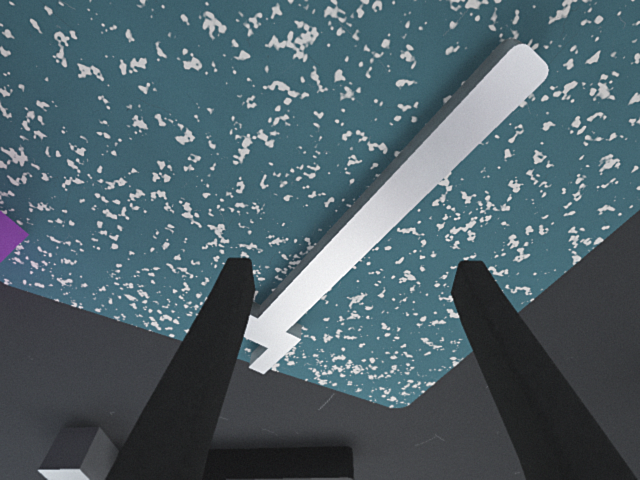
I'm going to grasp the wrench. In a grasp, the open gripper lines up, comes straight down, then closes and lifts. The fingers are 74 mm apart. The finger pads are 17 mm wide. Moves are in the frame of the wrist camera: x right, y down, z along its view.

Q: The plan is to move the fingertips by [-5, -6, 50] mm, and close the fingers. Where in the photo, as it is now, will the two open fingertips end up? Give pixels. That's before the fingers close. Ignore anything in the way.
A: [259, 254] and [409, 256]

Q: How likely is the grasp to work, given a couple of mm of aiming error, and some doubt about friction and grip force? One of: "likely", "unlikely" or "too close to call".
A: too close to call

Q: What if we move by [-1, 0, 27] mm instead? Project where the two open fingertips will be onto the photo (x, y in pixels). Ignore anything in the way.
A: [261, 270] and [431, 272]

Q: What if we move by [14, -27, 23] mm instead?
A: [294, 208] and [468, 210]
